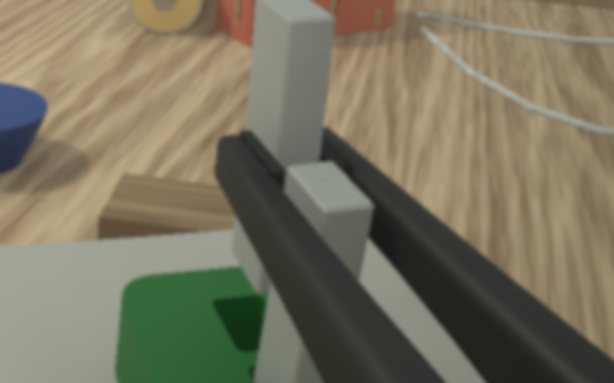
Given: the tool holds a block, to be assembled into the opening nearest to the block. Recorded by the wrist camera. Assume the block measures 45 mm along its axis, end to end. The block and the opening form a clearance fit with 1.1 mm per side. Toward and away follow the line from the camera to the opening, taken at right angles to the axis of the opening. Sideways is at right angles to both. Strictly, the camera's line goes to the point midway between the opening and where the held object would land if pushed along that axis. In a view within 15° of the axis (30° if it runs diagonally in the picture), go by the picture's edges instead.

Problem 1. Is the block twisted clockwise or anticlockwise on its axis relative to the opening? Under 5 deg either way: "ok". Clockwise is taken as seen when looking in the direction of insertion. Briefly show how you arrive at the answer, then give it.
Across its tip, its midline runs from (245, 272) to (282, 268)
Matched to the opening, that would run from (245, 272) to (282, 268)
So it's rolled about 0°
=> ok

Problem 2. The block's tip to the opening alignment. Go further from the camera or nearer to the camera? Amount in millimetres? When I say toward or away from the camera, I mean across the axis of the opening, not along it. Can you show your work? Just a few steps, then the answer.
Tip at (264, 270), opening at (250, 322)
Gap along the axis ≈ 10.2 mm
Pushed straight in, it lands at (256, 321)
Its miss has a component of 1.4 px further from the camera
Scale that way ≈ 3.29 px/mm
Offset = 1.4 / 3.29 = 0.4 mm
=> 0.4 mm nearer
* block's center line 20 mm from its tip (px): (279, 160)
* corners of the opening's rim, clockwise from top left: (209, 299), (261, 293), (294, 346), (238, 353)
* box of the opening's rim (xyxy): [209, 293, 294, 353]
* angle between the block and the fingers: 89 deg
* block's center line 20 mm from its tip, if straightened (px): (279, 159)
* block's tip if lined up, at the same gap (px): (258, 271)
